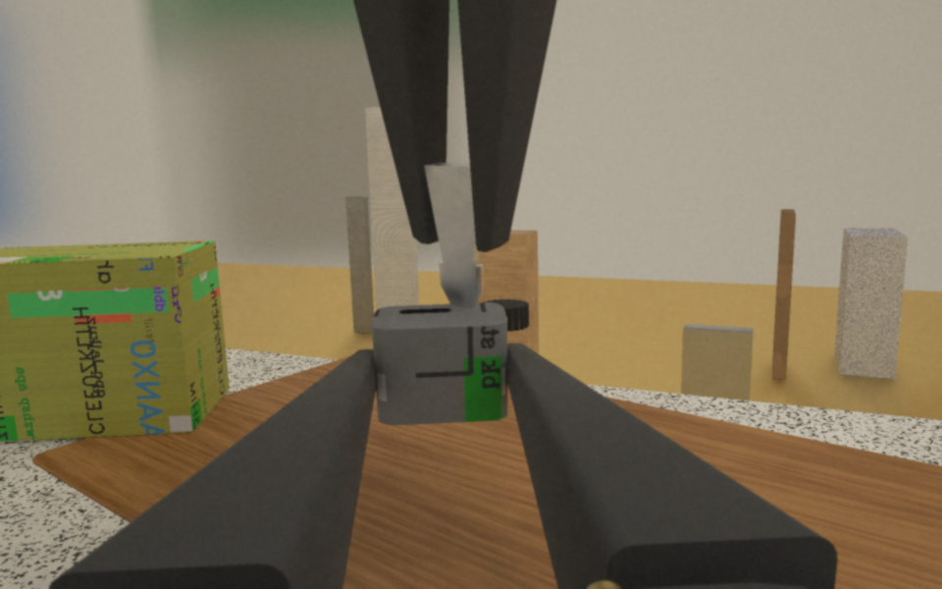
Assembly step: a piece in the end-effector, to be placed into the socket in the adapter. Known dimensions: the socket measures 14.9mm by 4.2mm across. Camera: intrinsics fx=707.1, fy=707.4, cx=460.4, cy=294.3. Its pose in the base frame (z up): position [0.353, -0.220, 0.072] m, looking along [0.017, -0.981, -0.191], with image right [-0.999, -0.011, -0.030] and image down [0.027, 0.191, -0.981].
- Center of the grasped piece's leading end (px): (462, 306)
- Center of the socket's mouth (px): (425, 311)
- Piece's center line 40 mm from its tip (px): (456, 166)
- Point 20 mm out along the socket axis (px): (422, 242)
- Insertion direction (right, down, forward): [0.03, 0.96, 0.29]
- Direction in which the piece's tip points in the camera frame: [0.04, 0.95, 0.30]
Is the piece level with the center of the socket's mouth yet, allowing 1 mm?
Yes
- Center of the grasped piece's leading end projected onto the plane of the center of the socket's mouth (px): (462, 306)
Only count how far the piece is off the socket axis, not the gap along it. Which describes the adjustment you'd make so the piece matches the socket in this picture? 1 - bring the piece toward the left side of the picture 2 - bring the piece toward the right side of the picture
1
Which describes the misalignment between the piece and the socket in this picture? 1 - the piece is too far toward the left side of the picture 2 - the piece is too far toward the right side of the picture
2
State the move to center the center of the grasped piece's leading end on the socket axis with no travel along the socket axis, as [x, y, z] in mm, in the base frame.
[10.6, 3.3, -0.3]
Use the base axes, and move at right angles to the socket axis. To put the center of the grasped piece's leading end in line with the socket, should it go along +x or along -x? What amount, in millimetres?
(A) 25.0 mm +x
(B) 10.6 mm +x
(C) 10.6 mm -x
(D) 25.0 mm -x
B
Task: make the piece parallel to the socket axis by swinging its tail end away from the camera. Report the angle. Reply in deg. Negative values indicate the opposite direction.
0.7
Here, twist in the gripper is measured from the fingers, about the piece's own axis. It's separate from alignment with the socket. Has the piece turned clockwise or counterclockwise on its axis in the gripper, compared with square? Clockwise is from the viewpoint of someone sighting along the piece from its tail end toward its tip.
Counterclockwise
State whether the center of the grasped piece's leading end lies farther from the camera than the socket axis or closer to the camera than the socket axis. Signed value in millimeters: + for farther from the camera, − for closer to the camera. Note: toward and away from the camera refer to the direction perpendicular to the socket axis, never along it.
2.8
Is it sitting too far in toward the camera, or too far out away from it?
Too far out away from it
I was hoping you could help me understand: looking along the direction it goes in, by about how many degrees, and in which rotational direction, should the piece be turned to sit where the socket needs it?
31.1° counterclockwise
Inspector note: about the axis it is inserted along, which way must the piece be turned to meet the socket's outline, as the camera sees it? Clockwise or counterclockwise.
counterclockwise
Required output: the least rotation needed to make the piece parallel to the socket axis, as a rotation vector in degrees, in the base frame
[1, -1, 0]
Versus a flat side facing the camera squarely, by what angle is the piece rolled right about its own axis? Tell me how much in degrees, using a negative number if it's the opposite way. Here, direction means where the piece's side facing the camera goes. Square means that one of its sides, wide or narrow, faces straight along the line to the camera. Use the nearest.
-29.3
